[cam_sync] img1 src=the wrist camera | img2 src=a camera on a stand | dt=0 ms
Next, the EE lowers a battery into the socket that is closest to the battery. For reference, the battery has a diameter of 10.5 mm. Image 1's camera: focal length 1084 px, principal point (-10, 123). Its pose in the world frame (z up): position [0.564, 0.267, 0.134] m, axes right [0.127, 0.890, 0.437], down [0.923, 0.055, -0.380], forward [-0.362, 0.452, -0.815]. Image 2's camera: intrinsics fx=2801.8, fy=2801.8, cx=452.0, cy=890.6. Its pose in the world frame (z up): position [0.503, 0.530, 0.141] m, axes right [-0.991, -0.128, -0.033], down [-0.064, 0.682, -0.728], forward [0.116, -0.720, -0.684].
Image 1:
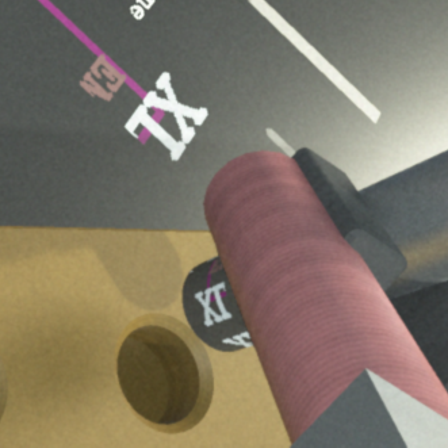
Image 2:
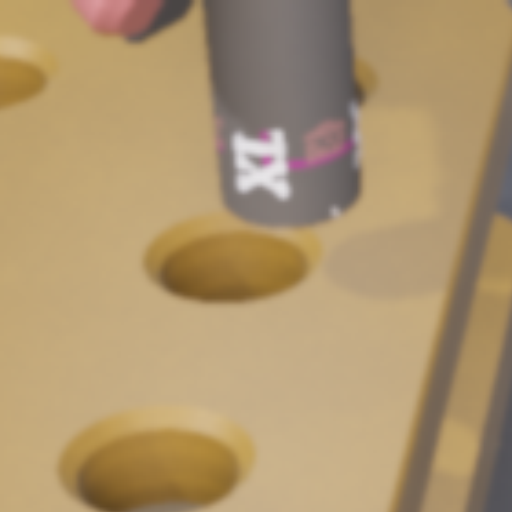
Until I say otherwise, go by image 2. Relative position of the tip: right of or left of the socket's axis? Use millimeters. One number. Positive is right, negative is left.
4.8

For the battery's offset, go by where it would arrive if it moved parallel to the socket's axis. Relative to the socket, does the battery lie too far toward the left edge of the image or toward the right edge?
It lies too far toward the right edge.

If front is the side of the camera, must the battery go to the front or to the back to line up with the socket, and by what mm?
To the back, 4.8 mm.
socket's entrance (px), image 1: (164, 372)
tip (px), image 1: (218, 306)
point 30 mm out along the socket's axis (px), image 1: (346, 310)
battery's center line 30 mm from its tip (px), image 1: (417, 227)
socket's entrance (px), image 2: (232, 255)
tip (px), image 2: (292, 196)
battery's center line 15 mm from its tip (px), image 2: (276, 4)
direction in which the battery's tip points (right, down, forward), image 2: [0.03, 0.73, 0.68]
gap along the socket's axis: 7.4 mm
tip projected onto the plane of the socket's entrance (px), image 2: (299, 283)
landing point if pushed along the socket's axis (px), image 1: (180, 321)
